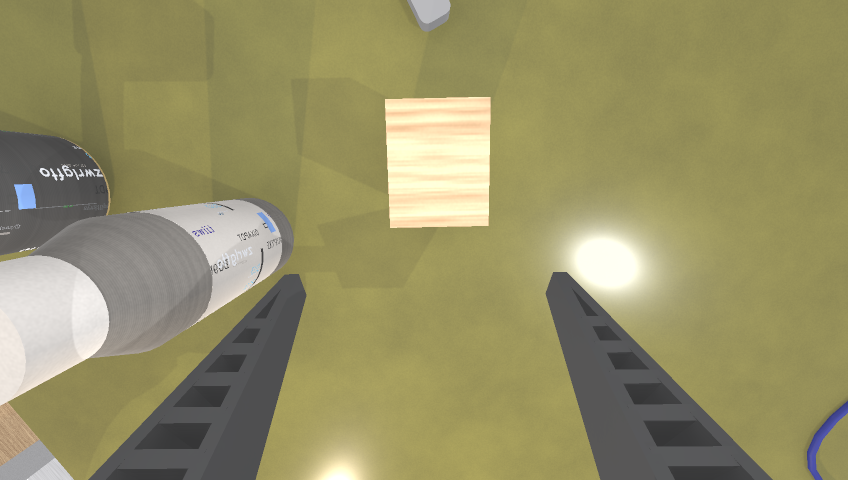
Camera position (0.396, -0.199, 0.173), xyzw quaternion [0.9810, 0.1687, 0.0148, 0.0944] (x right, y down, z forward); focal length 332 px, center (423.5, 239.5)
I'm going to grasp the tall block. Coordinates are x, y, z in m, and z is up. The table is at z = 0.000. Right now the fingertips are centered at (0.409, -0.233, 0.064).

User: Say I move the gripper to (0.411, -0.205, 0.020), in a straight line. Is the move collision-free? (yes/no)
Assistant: yes

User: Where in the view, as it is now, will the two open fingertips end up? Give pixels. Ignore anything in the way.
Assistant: (358, 199) and (542, 197)

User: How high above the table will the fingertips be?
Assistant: 0.020 m

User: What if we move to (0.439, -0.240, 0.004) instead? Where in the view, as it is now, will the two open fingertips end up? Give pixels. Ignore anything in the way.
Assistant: (394, 278) and (553, 277)

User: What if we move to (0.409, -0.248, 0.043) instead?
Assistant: (311, 301) and (515, 299)
